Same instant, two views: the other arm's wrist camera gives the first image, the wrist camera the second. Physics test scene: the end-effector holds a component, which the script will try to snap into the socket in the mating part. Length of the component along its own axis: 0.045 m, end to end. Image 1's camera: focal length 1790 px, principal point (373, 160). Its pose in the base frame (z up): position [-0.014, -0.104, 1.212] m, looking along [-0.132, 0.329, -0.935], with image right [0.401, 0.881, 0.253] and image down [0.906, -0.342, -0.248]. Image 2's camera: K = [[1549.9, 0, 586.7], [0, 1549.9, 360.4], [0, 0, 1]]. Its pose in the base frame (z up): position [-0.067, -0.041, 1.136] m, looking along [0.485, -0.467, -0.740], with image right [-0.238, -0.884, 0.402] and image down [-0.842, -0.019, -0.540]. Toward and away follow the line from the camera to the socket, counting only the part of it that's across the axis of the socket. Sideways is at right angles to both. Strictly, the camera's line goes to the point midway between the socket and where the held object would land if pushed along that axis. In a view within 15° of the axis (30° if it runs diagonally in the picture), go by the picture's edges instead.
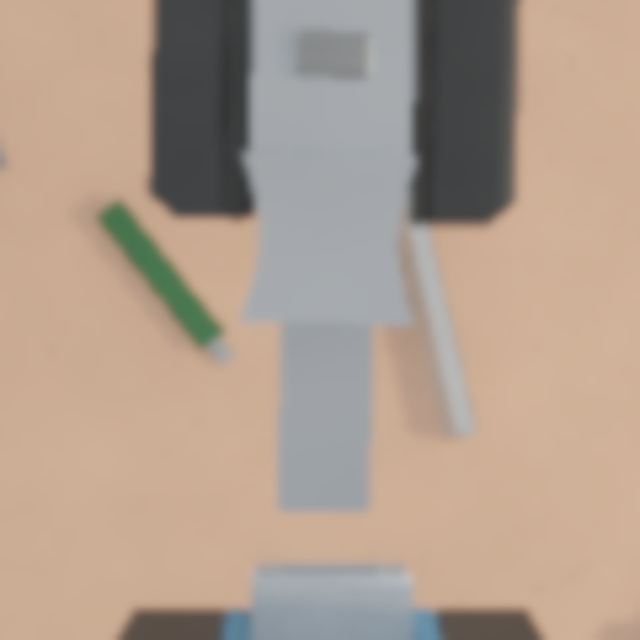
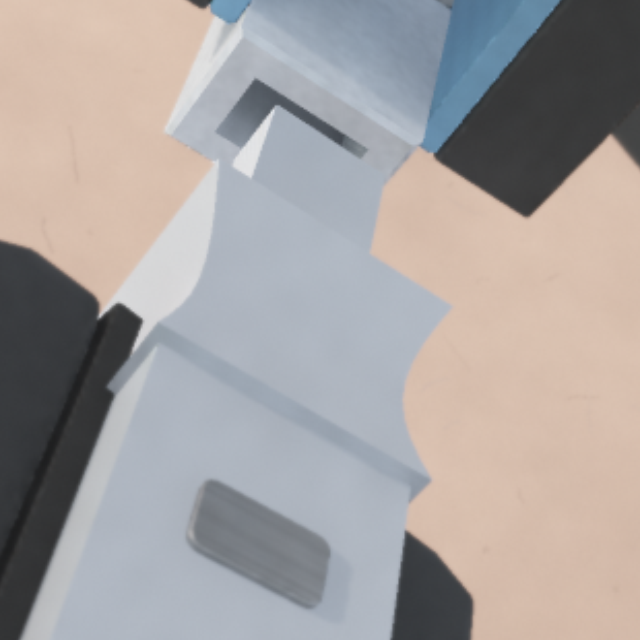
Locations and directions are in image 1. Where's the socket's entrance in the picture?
(331, 569)

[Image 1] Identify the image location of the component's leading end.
(323, 506)

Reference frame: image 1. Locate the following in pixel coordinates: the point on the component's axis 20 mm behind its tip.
(329, 259)

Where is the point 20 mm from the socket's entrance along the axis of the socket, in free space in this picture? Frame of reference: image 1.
(332, 325)

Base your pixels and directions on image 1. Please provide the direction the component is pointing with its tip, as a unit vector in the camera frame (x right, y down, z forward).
[-0.02, 1.00, 0.01]

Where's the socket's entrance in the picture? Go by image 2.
(291, 140)

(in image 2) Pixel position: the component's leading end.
(311, 164)

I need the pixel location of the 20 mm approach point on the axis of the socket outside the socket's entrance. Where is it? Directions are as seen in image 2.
(220, 357)

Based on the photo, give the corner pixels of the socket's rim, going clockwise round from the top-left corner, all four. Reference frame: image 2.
(255, 77), (368, 149), (326, 200), (214, 132)

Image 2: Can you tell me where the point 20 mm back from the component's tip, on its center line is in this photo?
(252, 375)

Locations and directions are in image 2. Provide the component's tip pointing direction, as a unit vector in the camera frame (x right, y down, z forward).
[0.00, -0.61, 0.79]

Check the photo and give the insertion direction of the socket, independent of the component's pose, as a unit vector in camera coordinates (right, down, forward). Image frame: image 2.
[0.05, -0.67, 0.74]

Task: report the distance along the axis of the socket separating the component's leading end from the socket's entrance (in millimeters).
5.4

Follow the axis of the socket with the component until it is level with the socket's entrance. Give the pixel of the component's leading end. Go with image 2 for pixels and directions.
(327, 113)

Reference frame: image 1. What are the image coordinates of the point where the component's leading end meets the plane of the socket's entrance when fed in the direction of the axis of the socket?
(323, 574)

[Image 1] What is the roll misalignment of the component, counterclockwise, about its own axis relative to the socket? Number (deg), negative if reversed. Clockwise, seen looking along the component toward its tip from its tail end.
-1

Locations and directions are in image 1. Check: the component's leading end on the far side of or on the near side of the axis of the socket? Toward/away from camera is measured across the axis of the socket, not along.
Near side

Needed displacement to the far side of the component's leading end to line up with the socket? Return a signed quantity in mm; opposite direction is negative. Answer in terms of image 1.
3.1

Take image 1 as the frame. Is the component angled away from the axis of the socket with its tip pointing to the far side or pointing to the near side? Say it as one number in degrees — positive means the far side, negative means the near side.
6

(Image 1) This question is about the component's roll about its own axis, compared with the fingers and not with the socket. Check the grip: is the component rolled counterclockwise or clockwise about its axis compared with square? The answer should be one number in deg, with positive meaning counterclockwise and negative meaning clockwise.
9

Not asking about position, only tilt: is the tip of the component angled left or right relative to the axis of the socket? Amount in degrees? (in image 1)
1° left

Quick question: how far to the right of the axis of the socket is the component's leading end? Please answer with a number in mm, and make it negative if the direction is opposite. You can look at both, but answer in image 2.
1.5
